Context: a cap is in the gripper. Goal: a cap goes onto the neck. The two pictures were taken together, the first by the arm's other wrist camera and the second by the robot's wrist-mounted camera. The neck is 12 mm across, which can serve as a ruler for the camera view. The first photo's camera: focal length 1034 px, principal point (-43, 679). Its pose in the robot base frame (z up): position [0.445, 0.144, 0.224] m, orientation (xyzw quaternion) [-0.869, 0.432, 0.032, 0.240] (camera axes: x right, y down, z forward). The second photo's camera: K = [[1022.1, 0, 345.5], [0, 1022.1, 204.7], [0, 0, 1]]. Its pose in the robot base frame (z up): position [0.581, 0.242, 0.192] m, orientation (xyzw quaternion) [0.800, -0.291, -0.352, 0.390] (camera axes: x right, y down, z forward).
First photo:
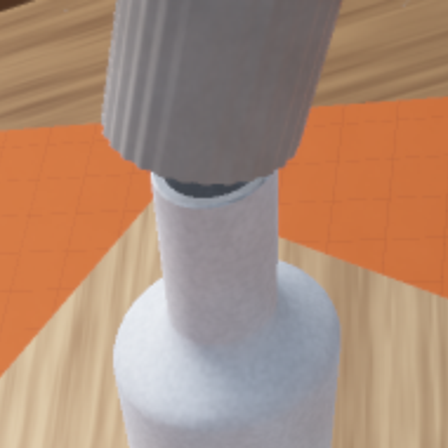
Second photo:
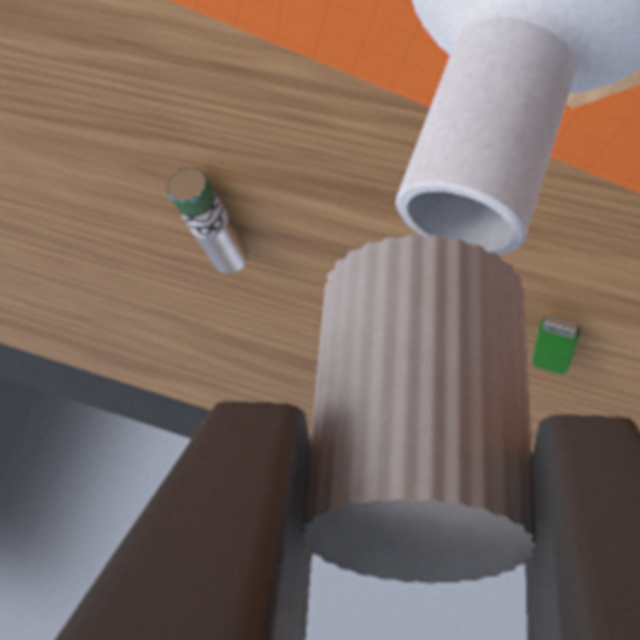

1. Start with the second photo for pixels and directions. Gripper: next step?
Tilt the cap's rear end 15° left and 11° away from the camera, pivoting on its leading end. Shift the cap 1 mm right and 3 mm toward the camera. Then slide it straight on.
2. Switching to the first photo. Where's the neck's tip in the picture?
(213, 159)
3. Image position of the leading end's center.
(200, 127)
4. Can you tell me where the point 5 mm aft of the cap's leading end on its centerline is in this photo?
(212, 70)
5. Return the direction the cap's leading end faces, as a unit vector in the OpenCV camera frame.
[-0.01, 0.54, 0.84]
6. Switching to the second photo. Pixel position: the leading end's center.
(423, 293)
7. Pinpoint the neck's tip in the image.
(459, 222)
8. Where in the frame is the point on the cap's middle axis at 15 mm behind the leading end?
(420, 449)
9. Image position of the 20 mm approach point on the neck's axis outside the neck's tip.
(388, 428)
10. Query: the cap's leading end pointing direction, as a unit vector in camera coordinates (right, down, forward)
[0.07, -0.79, 0.62]
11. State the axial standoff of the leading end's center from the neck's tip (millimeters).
6
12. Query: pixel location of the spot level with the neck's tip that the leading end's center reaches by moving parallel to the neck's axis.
(444, 234)
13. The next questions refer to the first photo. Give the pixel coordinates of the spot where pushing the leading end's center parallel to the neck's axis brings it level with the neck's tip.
(203, 185)
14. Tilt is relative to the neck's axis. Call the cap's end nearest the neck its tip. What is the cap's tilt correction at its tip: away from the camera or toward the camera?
The tip needs 10° away from the camera.
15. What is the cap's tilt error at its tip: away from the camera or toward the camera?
The tip is off by 10° toward the camera.
